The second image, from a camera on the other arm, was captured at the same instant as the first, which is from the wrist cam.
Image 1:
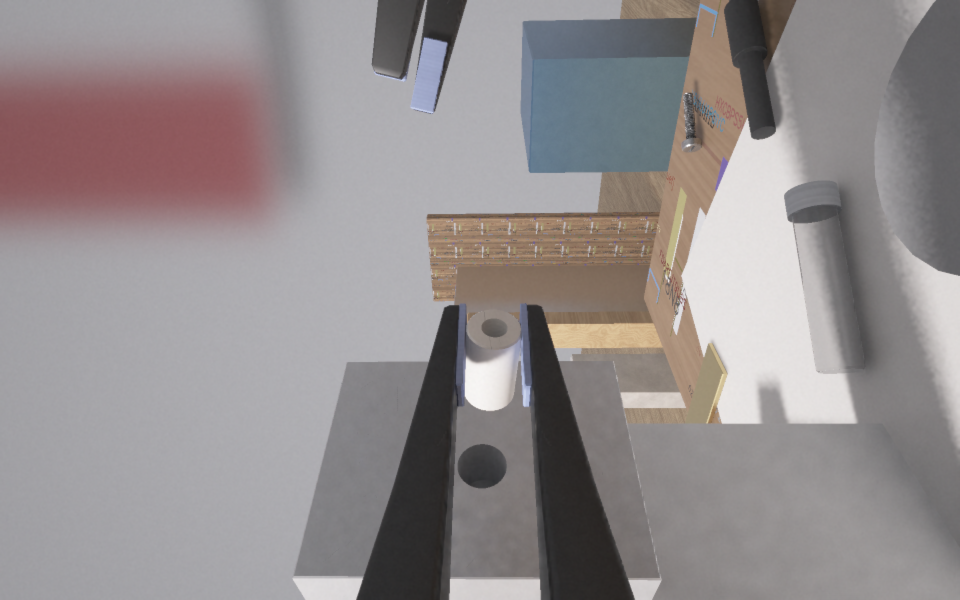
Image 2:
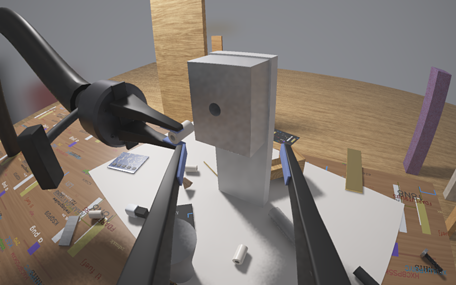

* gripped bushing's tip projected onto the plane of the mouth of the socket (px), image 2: (213, 111)
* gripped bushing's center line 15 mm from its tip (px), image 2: (179, 133)
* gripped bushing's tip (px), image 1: (489, 389)
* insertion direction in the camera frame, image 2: [0.54, -0.45, 0.71]
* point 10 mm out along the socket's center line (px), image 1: (481, 448)

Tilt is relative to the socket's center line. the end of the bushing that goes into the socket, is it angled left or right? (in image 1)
left
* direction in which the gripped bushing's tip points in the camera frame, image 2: [0.54, -0.50, 0.68]
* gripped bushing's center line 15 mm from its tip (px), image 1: (492, 352)

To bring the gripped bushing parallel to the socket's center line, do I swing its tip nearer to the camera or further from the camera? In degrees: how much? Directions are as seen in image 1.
0°
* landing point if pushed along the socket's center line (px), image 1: (490, 471)
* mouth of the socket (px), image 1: (482, 465)
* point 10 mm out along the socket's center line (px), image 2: (209, 112)
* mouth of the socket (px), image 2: (214, 109)
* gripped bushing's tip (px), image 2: (189, 126)

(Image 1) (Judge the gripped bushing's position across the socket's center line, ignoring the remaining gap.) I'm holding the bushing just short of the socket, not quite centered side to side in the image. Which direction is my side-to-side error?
Rightward.

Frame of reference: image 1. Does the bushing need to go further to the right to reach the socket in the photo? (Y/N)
N

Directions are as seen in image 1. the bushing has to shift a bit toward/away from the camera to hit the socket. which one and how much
away, 2.1 mm
